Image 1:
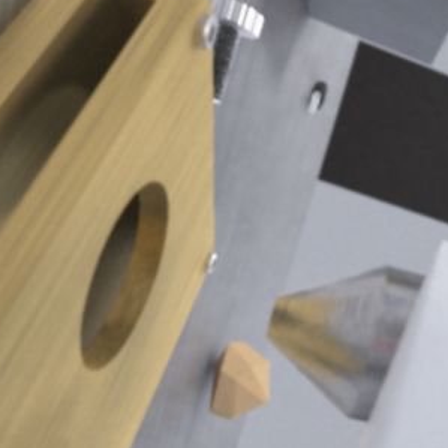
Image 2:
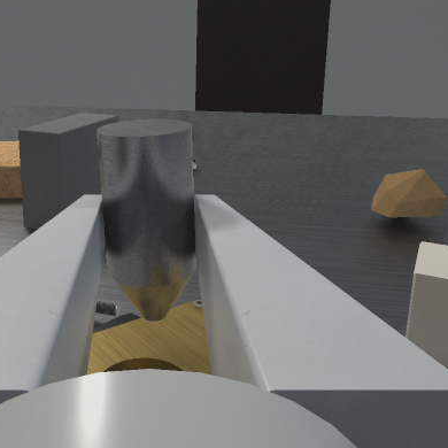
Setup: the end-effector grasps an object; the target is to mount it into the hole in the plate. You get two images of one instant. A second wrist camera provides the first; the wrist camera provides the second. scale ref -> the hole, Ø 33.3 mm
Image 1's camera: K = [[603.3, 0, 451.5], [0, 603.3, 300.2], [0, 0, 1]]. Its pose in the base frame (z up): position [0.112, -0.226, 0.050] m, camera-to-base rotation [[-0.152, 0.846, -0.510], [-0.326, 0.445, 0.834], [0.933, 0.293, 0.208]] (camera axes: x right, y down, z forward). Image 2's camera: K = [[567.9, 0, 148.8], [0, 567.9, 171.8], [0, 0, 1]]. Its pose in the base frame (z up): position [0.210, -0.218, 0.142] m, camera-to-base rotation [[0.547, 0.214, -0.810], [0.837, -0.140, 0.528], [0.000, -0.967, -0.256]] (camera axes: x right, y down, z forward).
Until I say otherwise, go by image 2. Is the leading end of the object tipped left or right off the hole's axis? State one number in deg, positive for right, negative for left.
3
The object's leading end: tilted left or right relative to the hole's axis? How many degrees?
Right, 3°
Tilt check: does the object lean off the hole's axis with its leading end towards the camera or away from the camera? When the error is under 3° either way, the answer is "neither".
neither
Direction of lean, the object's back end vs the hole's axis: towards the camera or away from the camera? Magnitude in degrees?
0°
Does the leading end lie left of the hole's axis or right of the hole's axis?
Right
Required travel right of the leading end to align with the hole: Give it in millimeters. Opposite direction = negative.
-3.8
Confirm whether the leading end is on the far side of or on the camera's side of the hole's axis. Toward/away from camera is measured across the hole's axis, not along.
Far side
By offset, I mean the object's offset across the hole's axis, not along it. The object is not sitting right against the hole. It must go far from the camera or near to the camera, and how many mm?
Near to the camera, by 6.0 mm.
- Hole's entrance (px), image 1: x=129, y=275
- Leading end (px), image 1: x=272, y=317
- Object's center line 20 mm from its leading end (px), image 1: x=375, y=342
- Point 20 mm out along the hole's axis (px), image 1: x=248, y=310
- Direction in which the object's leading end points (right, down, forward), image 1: [-0.95, -0.25, -0.18]
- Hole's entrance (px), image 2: x=143, y=385
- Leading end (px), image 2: x=154, y=314
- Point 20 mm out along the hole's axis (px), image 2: x=143, y=334
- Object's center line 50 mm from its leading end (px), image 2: x=146, y=177
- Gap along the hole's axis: 23.9 mm
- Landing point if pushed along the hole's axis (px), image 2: x=154, y=374
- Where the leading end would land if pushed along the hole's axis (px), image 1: x=140, y=279
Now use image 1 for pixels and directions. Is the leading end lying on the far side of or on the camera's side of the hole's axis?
Far side
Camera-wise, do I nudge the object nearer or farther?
nearer
